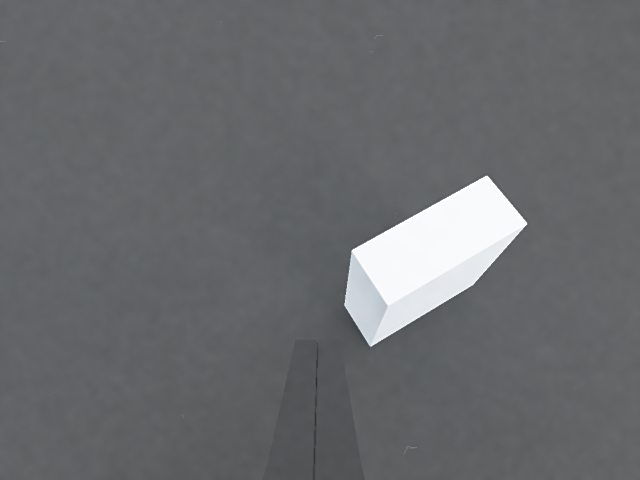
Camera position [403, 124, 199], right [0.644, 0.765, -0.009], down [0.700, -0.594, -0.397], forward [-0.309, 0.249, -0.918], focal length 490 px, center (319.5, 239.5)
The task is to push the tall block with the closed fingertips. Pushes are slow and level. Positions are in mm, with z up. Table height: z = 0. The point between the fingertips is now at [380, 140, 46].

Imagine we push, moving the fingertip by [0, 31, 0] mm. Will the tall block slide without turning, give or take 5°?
Yes

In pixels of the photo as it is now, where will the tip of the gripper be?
[389, 290]

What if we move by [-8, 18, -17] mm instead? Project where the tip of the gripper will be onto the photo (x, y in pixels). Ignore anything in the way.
[342, 313]

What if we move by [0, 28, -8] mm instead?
[381, 304]

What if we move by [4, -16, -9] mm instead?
[287, 401]

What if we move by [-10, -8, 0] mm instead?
[278, 345]
